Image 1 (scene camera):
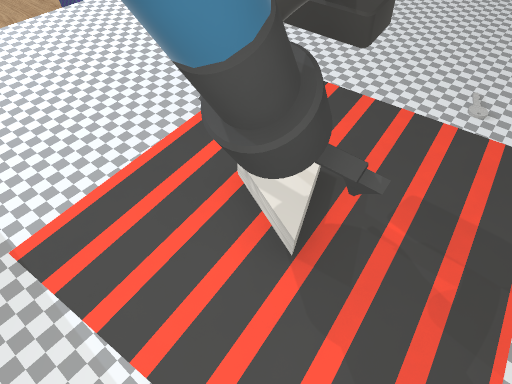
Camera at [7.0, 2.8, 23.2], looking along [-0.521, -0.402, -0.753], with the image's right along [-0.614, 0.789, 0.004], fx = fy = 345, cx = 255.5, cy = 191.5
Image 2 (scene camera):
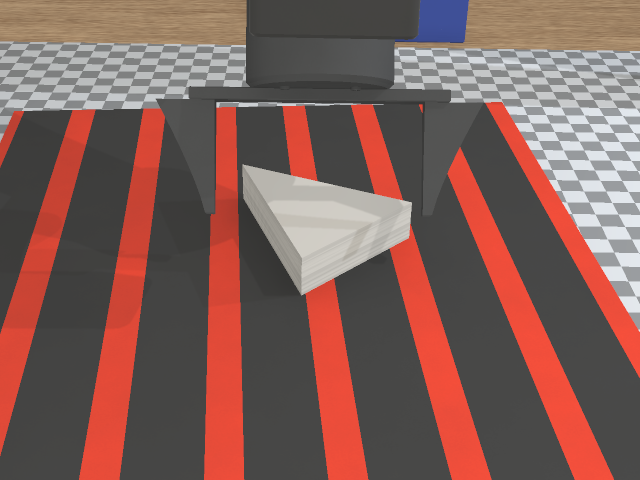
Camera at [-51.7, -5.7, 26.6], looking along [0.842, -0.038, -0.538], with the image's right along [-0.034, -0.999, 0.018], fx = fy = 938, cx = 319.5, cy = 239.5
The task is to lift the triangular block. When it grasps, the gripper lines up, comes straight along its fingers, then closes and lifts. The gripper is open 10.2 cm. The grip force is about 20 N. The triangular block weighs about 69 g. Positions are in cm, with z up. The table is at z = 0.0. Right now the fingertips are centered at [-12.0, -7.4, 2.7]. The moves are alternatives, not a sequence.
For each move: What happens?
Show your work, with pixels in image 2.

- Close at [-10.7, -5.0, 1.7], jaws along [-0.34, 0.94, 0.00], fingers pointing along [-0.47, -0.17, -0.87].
Open fingertips: [172, 238] and [361, 202]
Their height above the table: 1.7 cm
Way in: a finger hits the triangular block at [358, 191].
Answer: A finger hits the triangular block on the way in.

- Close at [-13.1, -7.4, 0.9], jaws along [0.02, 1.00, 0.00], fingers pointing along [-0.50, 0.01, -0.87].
Open fingertips: [214, 256] and [421, 258]
Their height above the table: 0.9 cm
Way in: clear.
The fingers overlap it by 1.6 cm from their tips.
They meet a corner or a slope.
That's too steep for friction to hold.
Answer: It slips out of the fingers as they lift.
